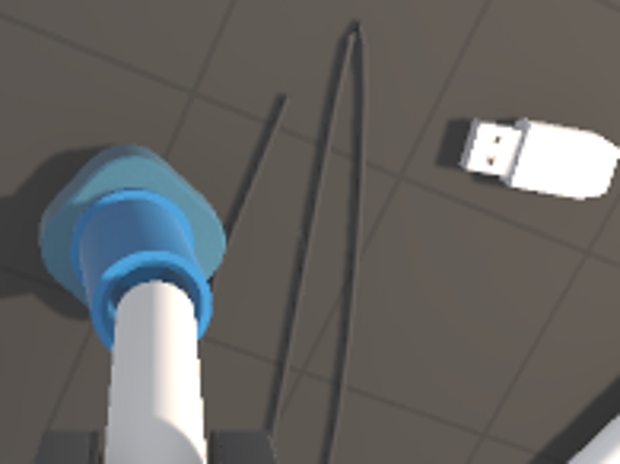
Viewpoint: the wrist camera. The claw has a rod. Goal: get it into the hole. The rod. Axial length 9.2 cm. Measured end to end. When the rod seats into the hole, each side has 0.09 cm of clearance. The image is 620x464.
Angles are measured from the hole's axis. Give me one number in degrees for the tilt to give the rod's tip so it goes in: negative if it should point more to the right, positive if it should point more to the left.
+7.0°
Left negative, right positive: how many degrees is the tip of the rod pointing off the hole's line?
7.0°
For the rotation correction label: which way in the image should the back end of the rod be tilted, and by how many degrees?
Right, 7.0°
